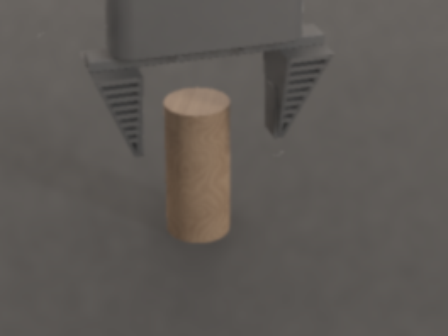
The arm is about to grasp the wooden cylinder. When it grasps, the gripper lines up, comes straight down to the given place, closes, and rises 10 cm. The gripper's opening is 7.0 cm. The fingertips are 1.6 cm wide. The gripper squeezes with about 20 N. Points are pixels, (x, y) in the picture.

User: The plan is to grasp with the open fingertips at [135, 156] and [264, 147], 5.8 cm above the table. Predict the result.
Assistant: It's held firmly, and lifts cleanly.
